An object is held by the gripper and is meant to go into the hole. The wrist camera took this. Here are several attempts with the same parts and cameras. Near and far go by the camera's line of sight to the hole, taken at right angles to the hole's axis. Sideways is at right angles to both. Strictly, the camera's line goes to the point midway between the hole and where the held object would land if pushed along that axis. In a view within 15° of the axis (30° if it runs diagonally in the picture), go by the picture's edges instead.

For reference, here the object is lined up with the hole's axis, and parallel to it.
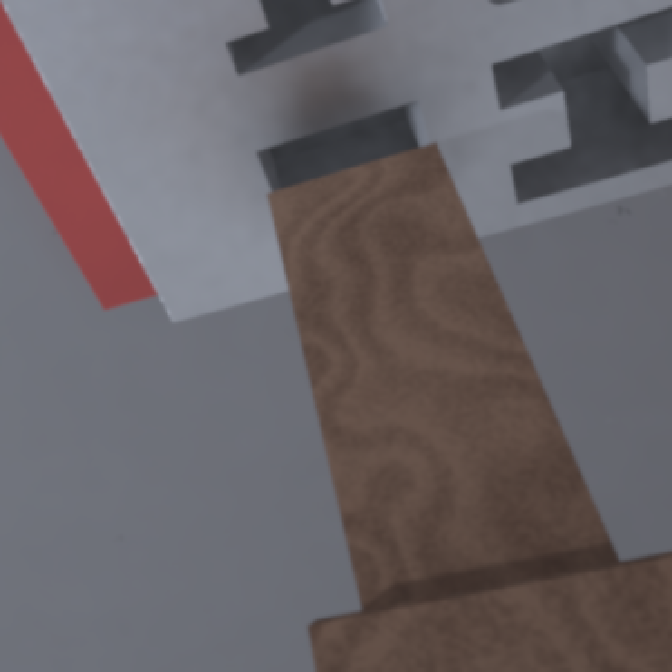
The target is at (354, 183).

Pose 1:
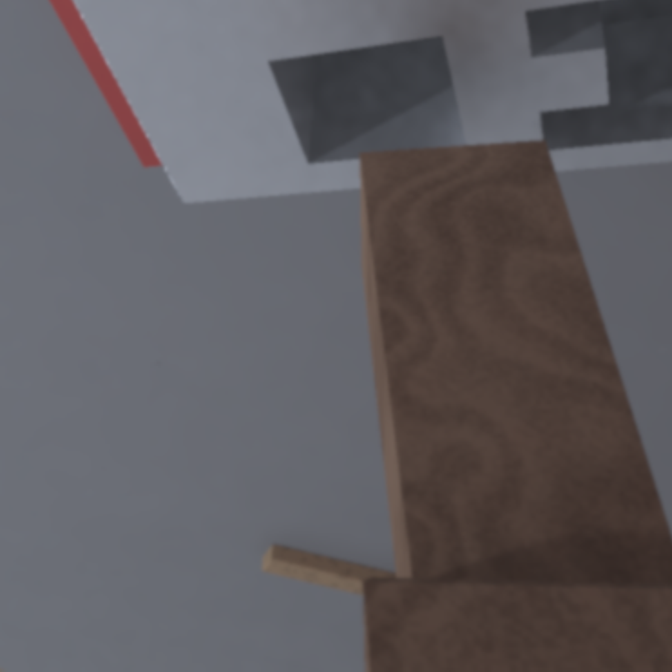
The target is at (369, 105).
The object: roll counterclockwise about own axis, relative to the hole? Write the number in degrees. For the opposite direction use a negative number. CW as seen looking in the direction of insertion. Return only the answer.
-11

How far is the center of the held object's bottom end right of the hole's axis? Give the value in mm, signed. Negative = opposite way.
12.6

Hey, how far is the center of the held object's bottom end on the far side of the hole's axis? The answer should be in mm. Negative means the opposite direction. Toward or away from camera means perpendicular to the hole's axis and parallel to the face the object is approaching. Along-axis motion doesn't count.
8.9

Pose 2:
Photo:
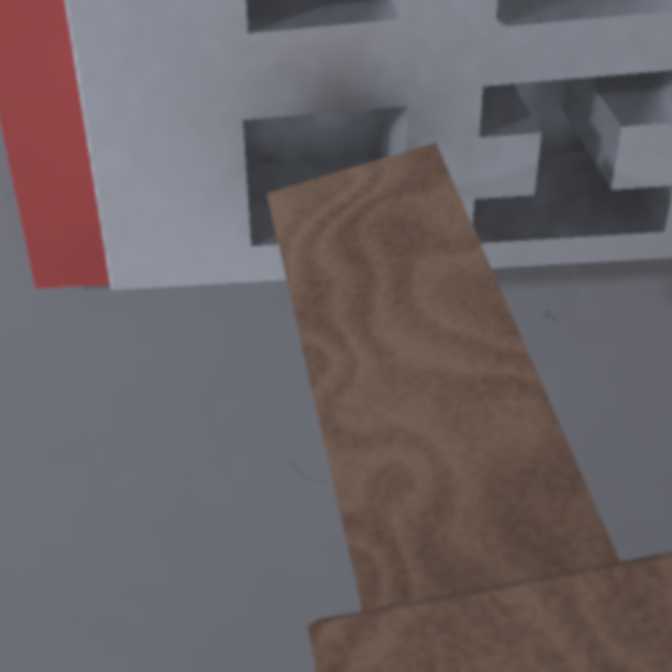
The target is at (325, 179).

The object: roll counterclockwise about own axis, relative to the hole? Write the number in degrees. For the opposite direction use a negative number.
14

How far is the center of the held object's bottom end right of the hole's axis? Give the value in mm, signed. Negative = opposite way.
5.2

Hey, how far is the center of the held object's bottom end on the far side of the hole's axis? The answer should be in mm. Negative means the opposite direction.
2.0

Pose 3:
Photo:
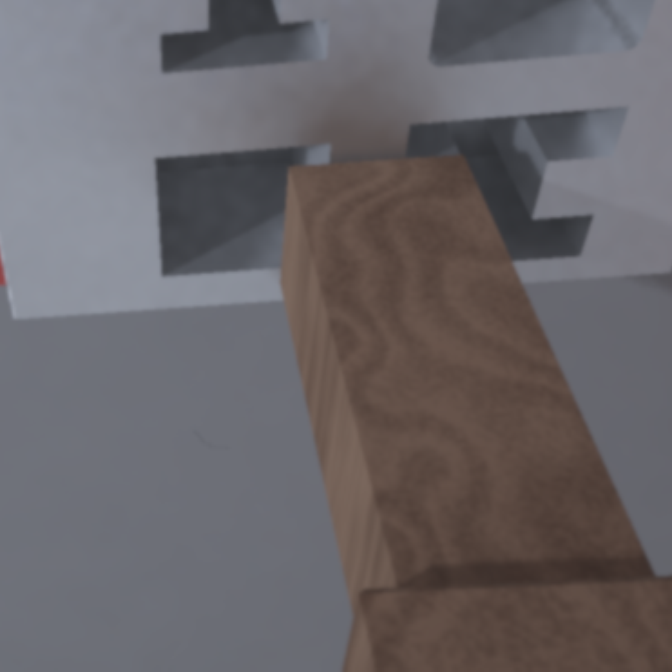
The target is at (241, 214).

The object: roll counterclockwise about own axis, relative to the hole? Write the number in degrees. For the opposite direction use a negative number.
-1

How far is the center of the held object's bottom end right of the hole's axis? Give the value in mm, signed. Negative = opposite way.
19.4

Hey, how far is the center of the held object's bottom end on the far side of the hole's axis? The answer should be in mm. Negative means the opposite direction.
8.2

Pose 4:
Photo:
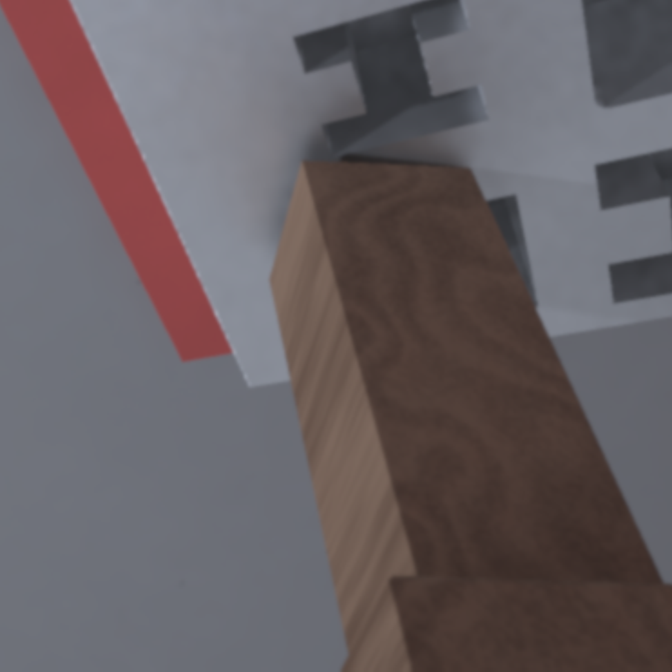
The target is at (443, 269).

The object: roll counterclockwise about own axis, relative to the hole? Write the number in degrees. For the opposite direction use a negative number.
-27

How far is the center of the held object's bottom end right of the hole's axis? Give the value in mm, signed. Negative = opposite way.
-11.2

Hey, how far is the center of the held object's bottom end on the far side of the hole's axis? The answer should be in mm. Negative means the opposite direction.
-14.7

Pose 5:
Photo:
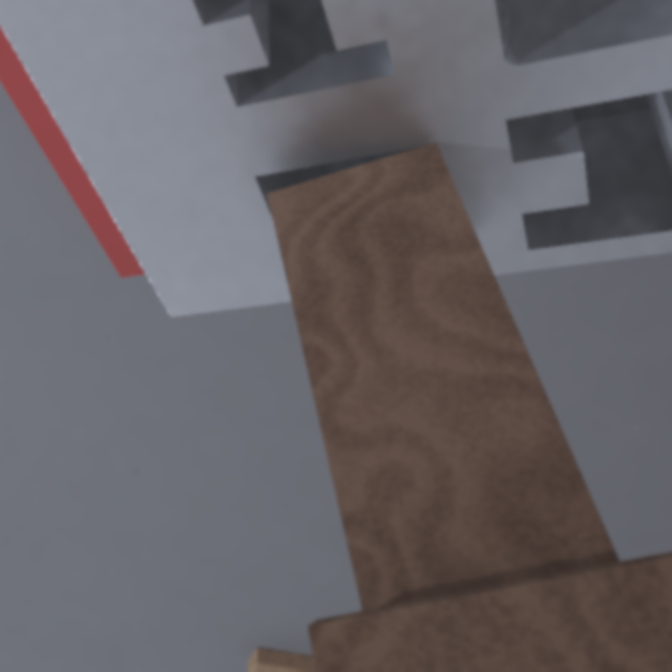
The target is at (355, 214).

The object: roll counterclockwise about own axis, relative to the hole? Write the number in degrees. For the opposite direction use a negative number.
0

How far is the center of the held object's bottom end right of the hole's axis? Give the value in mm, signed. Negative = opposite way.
1.9

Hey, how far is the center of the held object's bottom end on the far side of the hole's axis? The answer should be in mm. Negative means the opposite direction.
-1.2

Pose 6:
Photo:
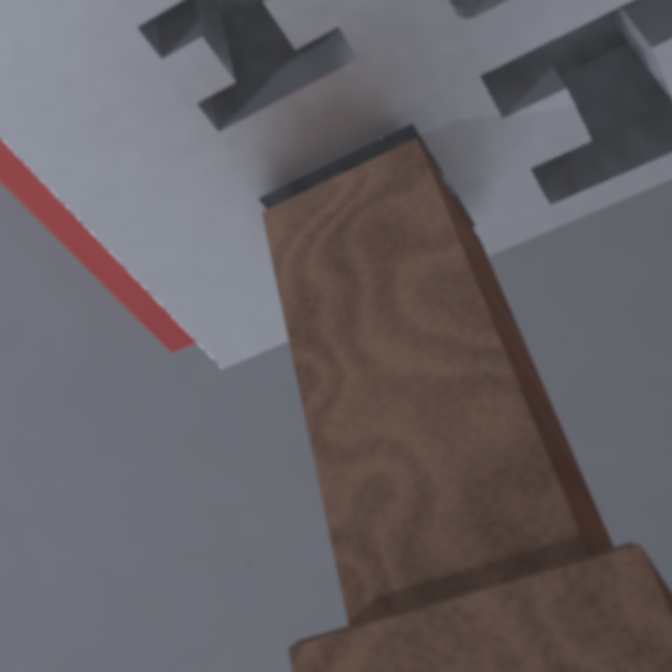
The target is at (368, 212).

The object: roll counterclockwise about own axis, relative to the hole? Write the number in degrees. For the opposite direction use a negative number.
0

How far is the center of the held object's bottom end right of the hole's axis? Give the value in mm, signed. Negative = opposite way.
-0.1

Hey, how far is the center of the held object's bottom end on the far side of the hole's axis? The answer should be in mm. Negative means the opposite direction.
0.1
